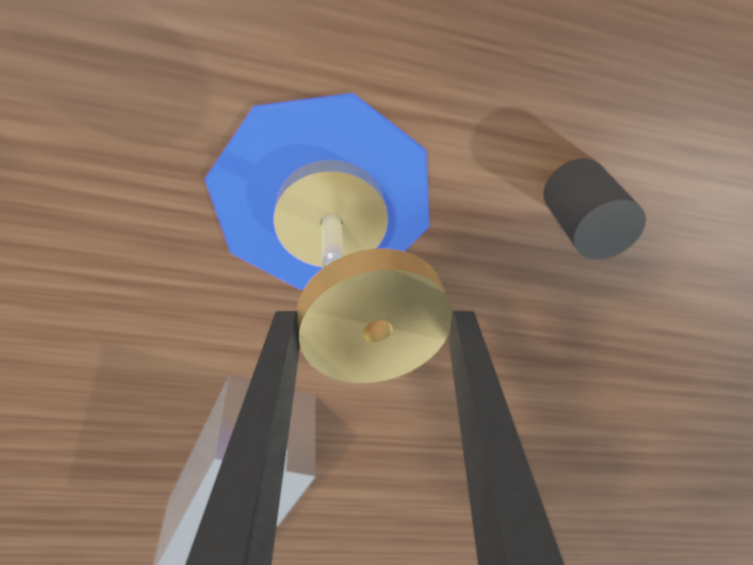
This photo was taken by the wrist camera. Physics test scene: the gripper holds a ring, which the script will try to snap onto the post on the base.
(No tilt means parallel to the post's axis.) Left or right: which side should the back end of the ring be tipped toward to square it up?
Left
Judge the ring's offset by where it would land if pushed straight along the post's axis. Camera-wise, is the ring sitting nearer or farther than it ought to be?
nearer
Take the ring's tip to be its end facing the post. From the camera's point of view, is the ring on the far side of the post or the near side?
The near side
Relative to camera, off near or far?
Near
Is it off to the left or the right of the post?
right
